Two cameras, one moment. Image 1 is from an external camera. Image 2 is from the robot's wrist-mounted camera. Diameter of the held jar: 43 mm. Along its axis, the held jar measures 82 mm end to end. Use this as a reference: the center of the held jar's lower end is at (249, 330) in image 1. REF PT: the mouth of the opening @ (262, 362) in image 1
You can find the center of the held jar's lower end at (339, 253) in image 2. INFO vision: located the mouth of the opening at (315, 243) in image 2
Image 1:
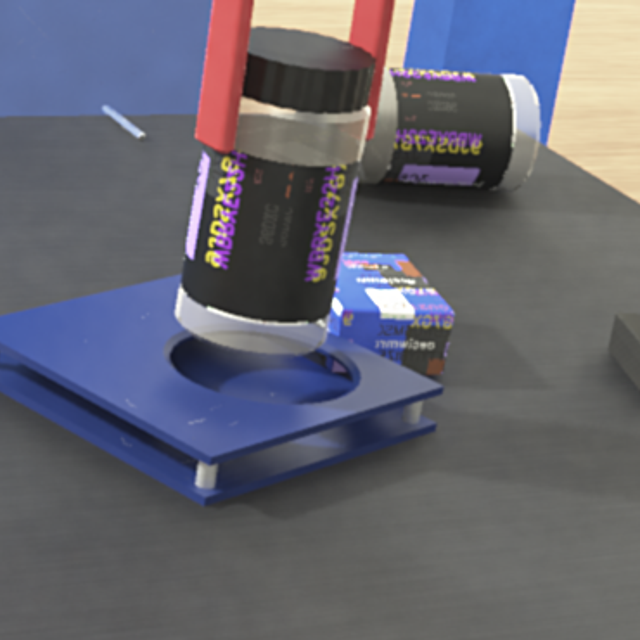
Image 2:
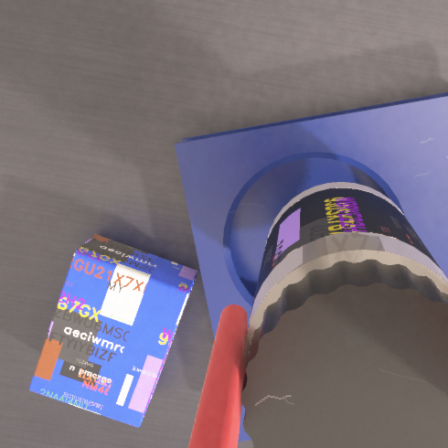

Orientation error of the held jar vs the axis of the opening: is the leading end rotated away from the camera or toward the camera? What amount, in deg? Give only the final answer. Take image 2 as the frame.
away, 1°

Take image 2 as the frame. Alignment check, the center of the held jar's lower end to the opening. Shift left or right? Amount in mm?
left, 6 mm

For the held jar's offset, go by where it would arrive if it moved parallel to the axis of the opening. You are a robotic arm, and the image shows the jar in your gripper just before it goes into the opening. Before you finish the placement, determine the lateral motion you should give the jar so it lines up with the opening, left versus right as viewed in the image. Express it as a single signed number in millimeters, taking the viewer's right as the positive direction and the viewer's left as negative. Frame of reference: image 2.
-6 mm

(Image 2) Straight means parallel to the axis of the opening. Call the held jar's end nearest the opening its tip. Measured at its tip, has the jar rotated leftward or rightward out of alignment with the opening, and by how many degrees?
Rightward, 2°
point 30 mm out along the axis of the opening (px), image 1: (277, 264)
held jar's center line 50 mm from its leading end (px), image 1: (280, 161)
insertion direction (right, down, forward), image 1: [-0.13, 0.91, 0.40]
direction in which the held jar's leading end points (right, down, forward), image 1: [-0.16, 0.91, 0.39]
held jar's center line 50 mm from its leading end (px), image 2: (353, 323)
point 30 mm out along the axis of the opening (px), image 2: (321, 276)
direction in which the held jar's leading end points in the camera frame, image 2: [0.03, -0.17, 0.99]
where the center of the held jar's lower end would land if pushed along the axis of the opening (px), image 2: (336, 243)
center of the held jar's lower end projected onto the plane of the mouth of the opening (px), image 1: (244, 365)

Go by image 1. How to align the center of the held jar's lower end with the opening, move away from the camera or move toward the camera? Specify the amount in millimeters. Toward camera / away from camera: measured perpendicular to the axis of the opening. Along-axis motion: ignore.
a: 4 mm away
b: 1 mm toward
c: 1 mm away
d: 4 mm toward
a
